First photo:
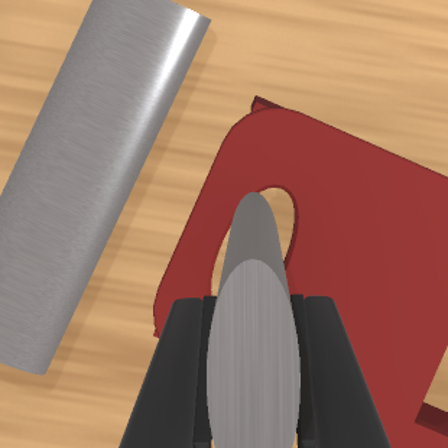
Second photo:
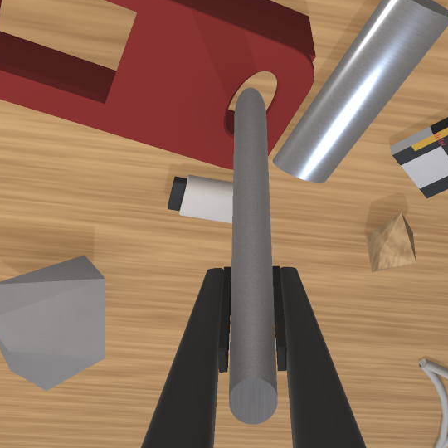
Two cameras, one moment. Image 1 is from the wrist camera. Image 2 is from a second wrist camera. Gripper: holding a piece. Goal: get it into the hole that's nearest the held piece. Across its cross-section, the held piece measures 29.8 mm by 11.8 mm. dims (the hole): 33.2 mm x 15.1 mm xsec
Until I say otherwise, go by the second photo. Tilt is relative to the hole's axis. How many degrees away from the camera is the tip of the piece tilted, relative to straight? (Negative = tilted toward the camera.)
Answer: -3.9°
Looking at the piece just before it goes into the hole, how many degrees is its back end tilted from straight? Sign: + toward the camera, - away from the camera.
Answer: -3.9°
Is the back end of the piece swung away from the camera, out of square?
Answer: Yes
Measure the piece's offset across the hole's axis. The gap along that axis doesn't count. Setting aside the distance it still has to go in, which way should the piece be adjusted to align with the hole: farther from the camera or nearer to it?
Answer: Nearer
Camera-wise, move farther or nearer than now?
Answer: Nearer
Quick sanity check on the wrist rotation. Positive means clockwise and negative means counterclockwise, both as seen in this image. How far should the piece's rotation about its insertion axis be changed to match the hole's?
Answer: 24.2°
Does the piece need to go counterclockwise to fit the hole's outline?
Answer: No
